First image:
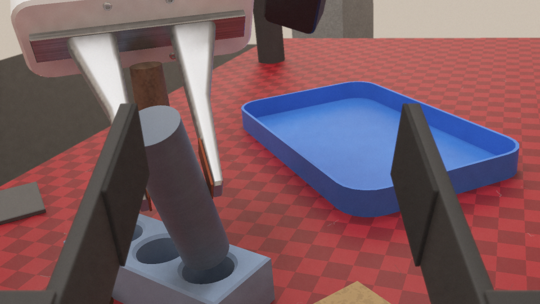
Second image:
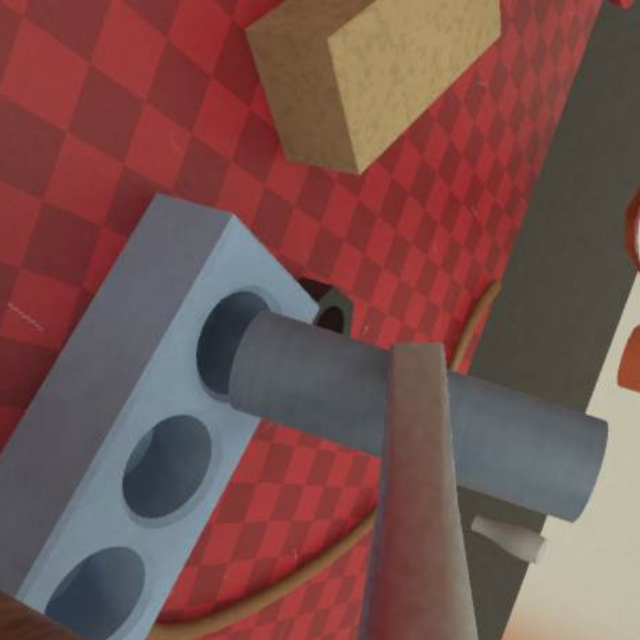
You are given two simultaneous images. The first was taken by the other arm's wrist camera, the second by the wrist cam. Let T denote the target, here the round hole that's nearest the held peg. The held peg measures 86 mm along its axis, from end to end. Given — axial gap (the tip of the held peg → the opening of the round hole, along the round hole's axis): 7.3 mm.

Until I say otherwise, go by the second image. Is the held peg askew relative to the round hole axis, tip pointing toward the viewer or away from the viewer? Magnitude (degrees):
21 degrees toward

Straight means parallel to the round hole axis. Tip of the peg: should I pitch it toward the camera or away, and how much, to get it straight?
Away, 21°

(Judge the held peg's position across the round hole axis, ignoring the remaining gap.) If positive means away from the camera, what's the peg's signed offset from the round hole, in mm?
-3.4 mm

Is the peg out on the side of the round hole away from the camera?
No
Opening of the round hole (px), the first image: (207,265)
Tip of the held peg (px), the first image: (205,249)
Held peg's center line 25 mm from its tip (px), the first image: (191,218)
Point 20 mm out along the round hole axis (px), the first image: (202,232)
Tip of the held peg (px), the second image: (252,360)
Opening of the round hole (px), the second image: (243,345)
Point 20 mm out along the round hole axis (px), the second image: (303,368)
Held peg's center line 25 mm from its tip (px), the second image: (348,391)
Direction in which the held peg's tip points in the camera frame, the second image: [-0.95, -0.31, 0.06]
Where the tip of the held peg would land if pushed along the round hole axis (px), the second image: (230,351)
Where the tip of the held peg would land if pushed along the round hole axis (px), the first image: (206,261)
